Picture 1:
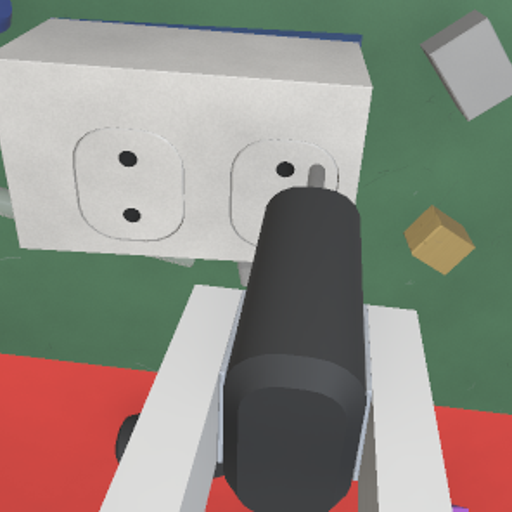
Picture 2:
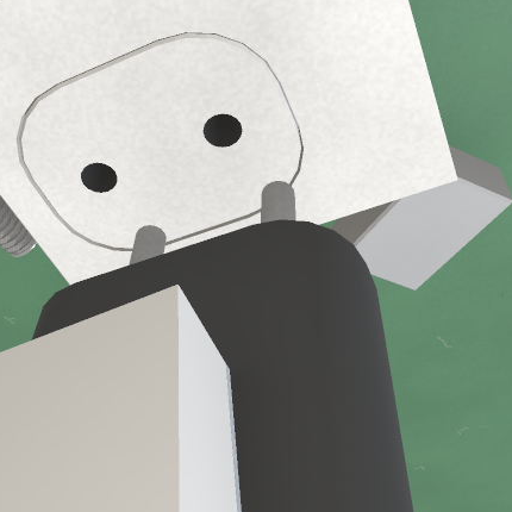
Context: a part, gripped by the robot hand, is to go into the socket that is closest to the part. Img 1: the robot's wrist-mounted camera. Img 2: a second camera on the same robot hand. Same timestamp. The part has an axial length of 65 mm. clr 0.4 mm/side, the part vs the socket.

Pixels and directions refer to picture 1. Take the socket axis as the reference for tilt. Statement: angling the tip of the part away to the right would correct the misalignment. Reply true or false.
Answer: false

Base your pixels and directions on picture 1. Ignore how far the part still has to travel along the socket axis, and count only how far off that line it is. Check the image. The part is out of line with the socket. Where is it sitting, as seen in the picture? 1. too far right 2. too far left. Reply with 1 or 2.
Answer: 1

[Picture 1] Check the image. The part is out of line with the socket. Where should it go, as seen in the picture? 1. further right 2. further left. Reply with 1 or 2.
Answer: 2

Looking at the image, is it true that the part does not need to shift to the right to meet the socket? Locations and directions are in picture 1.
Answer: Yes

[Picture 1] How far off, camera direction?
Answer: 3.8 mm too close to the camera.
